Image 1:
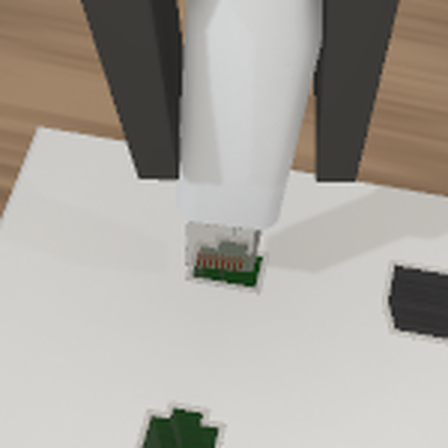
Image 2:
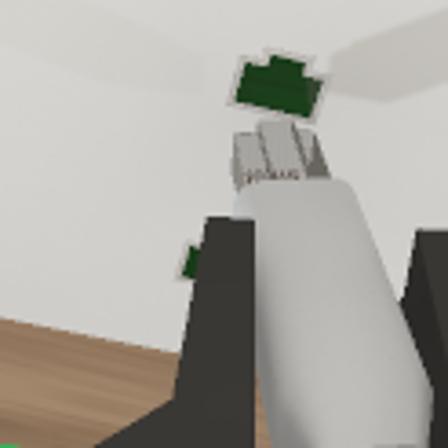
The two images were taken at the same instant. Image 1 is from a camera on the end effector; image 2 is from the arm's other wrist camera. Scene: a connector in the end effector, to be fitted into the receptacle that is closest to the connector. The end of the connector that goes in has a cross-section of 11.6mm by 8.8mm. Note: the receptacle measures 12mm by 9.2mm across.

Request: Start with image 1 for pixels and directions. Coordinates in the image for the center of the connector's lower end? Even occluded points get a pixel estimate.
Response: [219, 253]
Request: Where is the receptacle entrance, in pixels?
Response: [227, 266]
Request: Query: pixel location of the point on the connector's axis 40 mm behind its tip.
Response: [248, 53]
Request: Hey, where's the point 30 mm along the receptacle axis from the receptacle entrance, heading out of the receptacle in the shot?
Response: [216, 140]
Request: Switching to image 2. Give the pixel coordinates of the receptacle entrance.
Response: [278, 90]
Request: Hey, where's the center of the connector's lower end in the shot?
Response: [272, 150]
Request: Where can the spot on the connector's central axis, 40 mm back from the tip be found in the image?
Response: [335, 367]
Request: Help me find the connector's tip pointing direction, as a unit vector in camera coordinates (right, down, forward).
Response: [-0.12, -0.52, 0.85]
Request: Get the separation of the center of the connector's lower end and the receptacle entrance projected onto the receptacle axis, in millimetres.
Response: 9.3 mm
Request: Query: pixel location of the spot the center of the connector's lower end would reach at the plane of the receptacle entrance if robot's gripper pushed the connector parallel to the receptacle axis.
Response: [271, 114]
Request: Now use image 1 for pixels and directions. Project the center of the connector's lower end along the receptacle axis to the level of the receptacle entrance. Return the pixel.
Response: [222, 286]
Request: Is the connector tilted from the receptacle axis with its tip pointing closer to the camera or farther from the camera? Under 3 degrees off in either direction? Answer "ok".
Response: ok
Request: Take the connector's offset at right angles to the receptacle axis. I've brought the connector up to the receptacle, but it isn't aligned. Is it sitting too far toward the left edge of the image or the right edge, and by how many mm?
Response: The left edge, 1.2 mm
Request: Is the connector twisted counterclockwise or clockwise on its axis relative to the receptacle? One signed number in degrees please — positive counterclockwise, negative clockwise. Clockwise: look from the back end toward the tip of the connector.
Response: 11
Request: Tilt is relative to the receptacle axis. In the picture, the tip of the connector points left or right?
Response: left
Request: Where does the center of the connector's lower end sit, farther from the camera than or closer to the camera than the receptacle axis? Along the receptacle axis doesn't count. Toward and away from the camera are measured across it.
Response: Closer
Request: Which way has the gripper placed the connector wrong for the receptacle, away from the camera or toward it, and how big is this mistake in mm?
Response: Toward the camera, 4.2 mm.
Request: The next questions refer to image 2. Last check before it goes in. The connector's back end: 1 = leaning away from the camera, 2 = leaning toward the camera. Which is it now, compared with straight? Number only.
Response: 1
